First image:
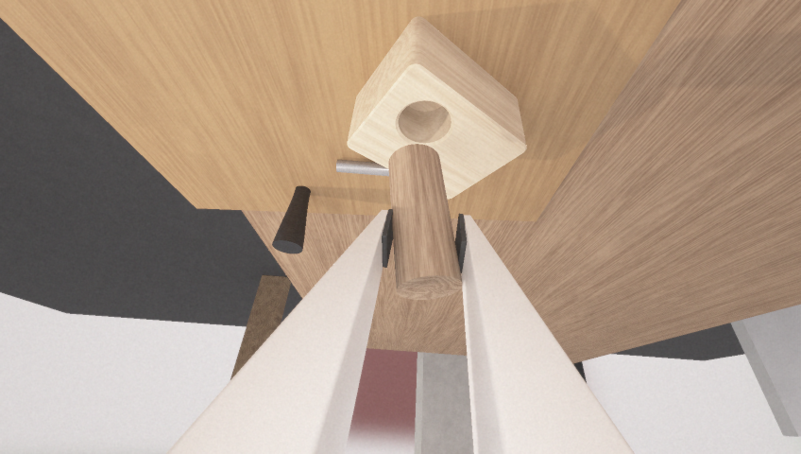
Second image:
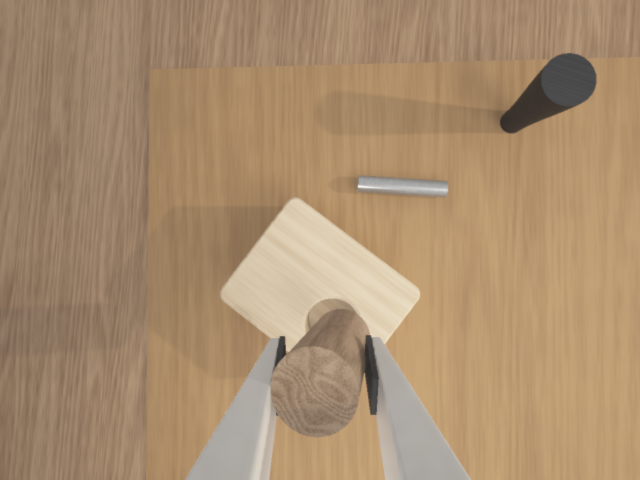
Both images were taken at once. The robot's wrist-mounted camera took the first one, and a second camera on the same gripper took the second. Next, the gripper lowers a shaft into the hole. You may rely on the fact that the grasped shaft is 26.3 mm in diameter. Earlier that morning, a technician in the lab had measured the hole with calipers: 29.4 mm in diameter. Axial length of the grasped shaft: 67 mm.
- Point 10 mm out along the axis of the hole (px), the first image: (424, 138)

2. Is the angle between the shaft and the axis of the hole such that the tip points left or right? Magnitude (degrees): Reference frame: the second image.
Right, 7 degrees

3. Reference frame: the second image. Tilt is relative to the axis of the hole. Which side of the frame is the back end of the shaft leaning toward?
Left
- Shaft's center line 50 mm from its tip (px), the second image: (323, 372)
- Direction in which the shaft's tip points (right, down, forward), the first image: [-0.07, -0.85, 0.53]

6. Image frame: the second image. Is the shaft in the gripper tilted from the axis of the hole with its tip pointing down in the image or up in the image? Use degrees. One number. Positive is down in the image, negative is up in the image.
-1
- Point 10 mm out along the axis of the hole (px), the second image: (332, 330)
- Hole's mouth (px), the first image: (424, 125)
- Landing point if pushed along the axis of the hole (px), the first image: (416, 125)
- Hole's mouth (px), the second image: (332, 326)
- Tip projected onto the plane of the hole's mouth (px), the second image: (341, 325)
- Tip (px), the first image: (414, 163)
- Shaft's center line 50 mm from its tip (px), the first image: (424, 250)
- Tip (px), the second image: (341, 337)

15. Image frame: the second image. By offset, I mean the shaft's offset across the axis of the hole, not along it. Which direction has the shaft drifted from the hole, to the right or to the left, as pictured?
It has drifted to the right.

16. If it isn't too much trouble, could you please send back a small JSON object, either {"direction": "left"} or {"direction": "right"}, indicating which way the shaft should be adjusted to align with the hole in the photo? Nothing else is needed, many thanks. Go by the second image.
{"direction": "left"}

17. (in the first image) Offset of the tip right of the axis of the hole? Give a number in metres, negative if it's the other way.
-0.005

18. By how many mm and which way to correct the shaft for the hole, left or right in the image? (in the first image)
5 mm right
